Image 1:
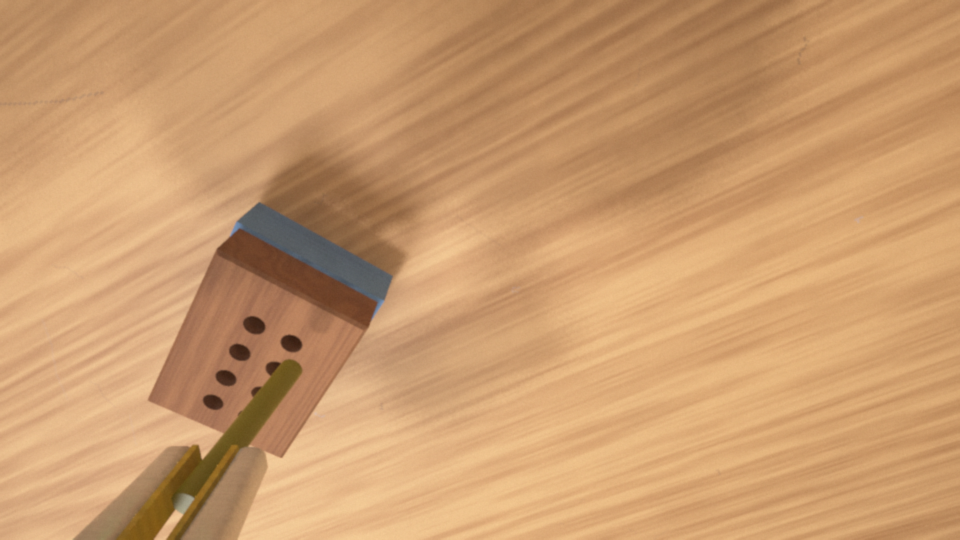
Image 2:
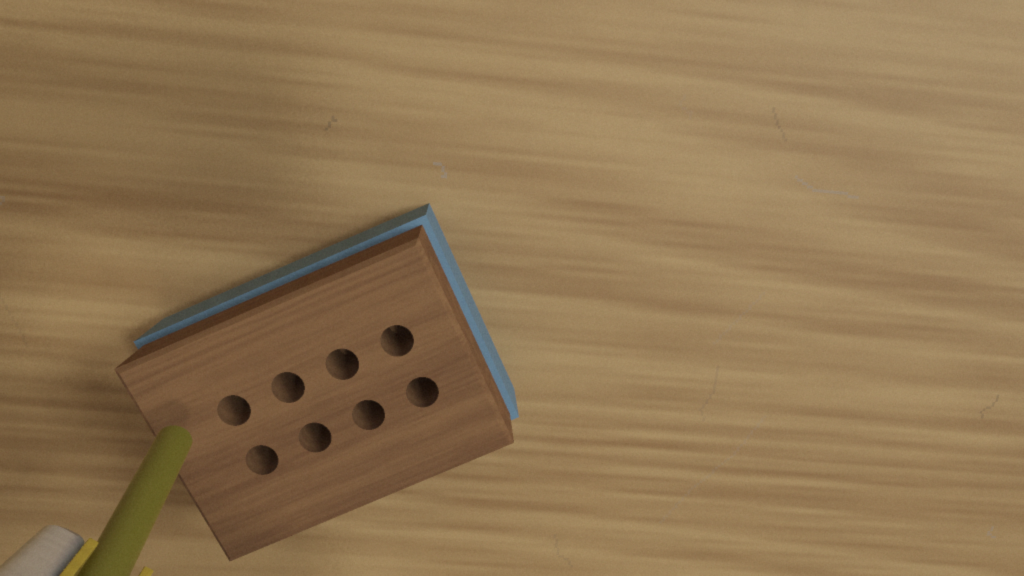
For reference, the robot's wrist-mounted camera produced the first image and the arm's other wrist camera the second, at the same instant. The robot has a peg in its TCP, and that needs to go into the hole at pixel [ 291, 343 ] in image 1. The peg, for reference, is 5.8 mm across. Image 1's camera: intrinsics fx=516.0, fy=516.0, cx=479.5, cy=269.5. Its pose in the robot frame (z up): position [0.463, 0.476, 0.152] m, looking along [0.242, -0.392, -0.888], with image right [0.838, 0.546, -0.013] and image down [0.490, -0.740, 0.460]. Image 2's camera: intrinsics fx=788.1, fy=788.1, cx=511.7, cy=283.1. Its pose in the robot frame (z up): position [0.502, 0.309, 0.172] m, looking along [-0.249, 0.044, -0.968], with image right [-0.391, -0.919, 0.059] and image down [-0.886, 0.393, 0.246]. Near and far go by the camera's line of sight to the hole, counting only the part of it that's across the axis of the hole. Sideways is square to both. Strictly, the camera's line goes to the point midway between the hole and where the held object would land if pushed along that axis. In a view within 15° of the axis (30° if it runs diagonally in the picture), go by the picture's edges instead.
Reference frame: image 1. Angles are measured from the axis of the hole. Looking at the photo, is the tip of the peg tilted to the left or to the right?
To the right.
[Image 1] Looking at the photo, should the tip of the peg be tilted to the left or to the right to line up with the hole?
To the left.
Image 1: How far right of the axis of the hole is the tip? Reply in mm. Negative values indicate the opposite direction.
3.3
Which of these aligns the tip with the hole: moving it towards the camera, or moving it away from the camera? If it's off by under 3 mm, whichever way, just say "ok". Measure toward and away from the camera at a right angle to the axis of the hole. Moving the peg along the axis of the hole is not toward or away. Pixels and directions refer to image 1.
Away
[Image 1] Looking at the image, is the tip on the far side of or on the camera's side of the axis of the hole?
Camera's side
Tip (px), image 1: (291, 368)
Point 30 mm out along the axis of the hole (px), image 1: (248, 418)
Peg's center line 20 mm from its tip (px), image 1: (251, 421)
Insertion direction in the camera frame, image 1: [0.01, -0.46, 0.89]
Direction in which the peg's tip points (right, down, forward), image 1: [0.13, -0.41, 0.90]
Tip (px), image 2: (174, 440)
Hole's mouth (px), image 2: (234, 410)
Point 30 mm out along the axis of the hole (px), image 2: (178, 490)
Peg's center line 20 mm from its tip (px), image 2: (136, 512)
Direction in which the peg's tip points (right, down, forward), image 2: [-0.12, -0.34, 0.93]
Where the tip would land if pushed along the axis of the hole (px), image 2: (201, 406)
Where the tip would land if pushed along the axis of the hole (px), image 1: (308, 336)
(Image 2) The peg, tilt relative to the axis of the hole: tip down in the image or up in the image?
Up
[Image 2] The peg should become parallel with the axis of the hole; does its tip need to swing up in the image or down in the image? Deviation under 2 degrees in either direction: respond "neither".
Down
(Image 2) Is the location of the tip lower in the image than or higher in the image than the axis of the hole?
Higher
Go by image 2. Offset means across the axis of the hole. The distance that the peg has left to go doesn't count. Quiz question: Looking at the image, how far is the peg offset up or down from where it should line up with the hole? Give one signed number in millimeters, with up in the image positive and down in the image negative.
+0.9 mm
